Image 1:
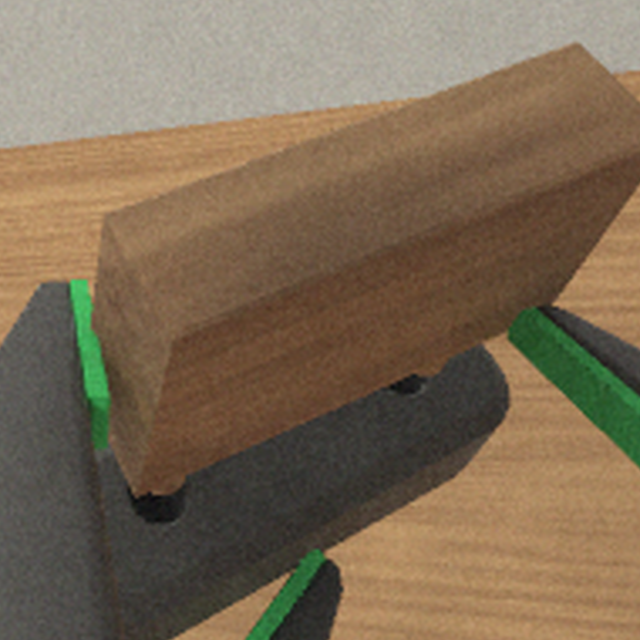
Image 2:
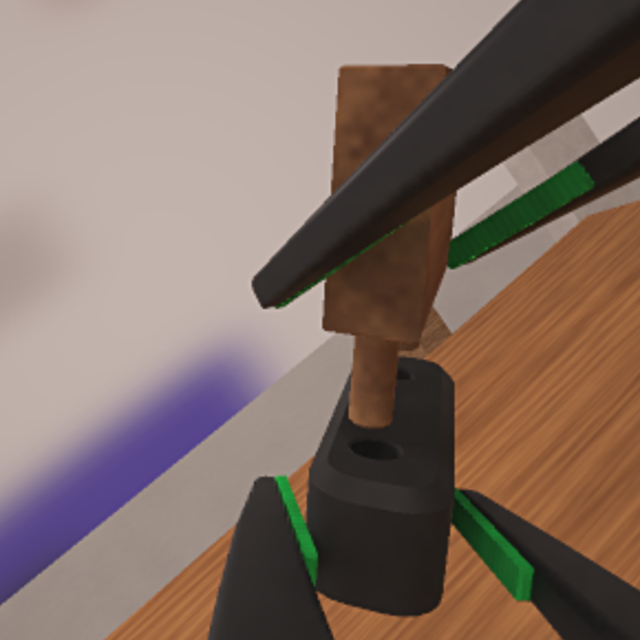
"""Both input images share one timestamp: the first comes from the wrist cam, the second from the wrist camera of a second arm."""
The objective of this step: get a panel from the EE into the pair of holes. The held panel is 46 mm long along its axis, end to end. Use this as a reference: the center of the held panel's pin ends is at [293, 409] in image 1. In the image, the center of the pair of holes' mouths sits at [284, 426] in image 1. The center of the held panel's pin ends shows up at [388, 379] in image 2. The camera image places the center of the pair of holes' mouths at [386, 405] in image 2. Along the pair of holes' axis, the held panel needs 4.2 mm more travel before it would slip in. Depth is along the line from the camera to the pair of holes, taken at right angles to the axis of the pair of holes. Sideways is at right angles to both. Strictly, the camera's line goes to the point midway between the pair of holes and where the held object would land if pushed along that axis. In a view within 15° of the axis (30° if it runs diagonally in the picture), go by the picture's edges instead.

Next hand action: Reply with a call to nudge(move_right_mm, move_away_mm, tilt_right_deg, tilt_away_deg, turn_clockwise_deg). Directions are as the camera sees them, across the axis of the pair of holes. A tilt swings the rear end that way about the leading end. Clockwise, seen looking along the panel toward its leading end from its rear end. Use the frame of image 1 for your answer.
nudge(0.0, -0.1, 1, 2, -3)
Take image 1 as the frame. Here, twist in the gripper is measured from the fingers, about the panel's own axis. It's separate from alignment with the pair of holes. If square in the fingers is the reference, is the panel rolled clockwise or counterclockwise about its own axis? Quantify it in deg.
counterclockwise, 24°
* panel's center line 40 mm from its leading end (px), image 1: [382, 209]
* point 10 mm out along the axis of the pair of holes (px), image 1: [305, 386]
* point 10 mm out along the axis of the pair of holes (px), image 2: [391, 343]
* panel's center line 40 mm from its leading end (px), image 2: [412, 112]
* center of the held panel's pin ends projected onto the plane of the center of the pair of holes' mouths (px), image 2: [386, 405]
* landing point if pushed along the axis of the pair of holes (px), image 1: [285, 426]
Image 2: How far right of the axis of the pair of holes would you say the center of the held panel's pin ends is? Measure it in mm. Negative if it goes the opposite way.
0
